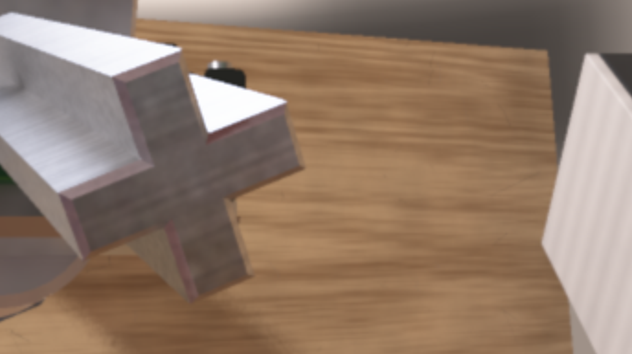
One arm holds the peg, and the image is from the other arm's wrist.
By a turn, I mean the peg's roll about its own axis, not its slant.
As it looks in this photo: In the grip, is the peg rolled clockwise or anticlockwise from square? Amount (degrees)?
anticlockwise, 22°

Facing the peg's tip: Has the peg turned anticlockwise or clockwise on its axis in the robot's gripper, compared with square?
anticlockwise
